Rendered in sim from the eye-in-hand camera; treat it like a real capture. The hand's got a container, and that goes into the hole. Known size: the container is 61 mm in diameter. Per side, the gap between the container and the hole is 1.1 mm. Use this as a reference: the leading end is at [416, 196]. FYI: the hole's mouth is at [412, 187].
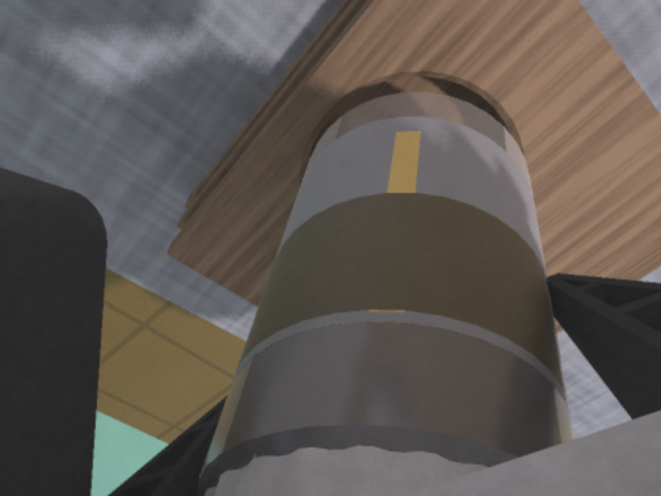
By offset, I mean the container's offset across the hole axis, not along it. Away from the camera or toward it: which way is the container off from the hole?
toward
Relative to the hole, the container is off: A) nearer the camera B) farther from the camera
A
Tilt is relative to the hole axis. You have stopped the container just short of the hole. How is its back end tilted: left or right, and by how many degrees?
Left, 9.6°
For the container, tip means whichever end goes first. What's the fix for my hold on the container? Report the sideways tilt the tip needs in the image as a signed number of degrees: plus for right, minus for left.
-9.6°
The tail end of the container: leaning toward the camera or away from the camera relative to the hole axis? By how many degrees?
1.7° away
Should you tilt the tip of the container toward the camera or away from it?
away
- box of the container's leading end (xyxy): [314, 97, 521, 272]
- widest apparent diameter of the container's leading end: 207 px
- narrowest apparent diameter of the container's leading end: 176 px
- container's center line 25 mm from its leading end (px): [411, 255]
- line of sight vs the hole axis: 30.5°
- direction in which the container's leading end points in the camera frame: [0.10, -0.72, 0.69]
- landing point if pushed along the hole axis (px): [411, 174]
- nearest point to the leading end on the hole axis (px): [417, 210]
